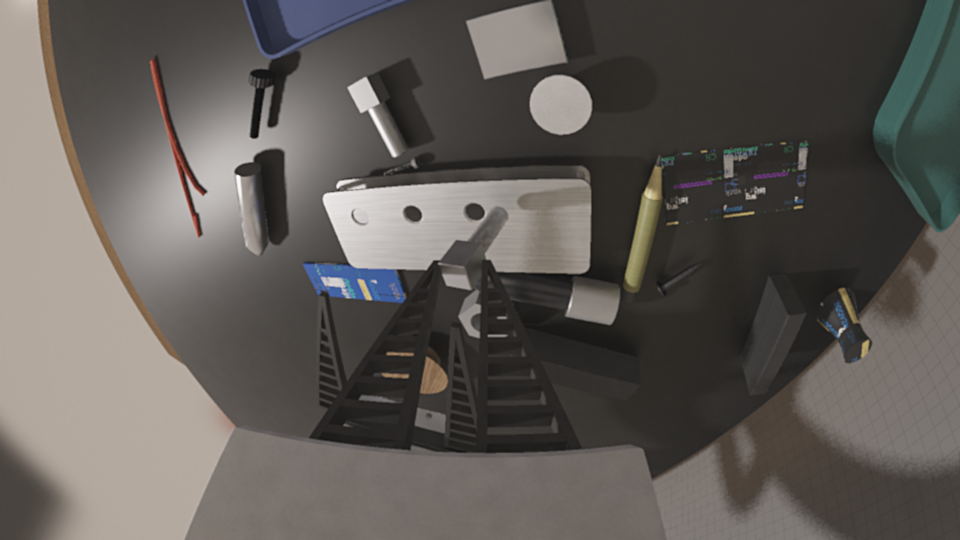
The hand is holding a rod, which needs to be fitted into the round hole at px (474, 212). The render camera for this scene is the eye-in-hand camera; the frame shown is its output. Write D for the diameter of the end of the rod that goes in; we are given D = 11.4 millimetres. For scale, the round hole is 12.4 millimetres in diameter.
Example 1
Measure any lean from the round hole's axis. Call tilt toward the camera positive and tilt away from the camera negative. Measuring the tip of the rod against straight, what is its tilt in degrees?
+9°
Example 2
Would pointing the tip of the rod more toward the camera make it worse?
Yes
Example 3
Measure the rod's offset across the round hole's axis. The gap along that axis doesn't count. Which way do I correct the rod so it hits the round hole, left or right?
left
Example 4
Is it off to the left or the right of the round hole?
right
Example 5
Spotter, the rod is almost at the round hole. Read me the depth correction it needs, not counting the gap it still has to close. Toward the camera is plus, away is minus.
-12.2 mm
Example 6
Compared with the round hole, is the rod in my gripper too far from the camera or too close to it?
It's too close to the camera.
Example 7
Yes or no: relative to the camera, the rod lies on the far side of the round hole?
No
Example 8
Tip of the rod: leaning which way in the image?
Right
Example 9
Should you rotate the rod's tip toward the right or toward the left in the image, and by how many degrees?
Toward the left, 10°
